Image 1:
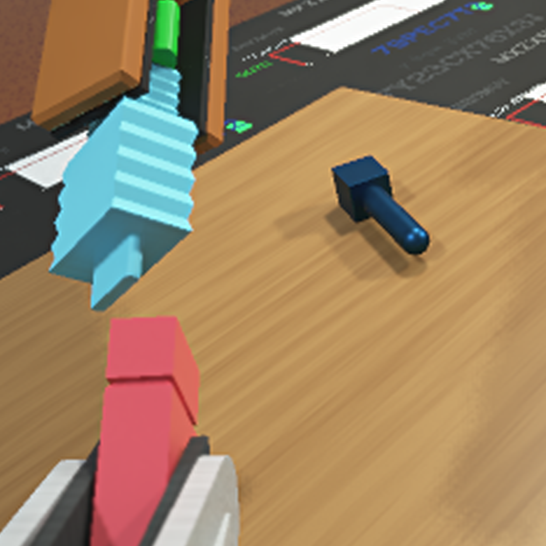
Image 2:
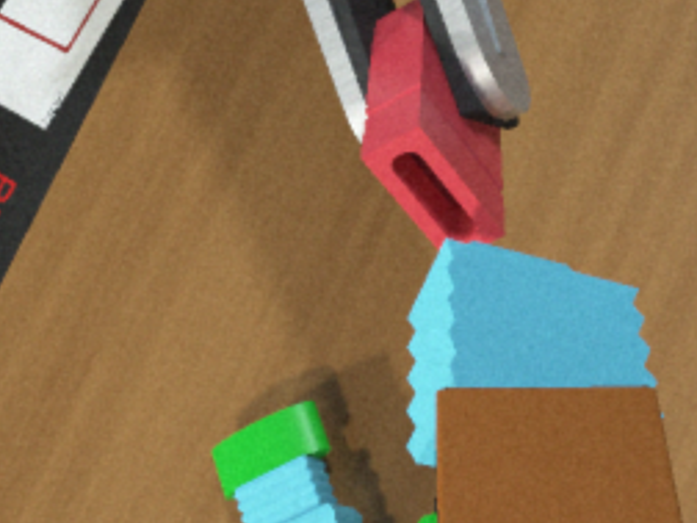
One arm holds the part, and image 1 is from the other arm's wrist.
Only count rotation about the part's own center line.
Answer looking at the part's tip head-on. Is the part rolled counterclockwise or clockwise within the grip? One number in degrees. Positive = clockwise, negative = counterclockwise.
-19

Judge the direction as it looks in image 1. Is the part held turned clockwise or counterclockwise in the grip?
Counterclockwise

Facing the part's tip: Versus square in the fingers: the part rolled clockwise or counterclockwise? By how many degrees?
Counterclockwise, 19°

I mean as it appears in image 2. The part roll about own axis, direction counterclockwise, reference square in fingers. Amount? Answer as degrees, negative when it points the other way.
-19

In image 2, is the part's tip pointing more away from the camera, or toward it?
Away
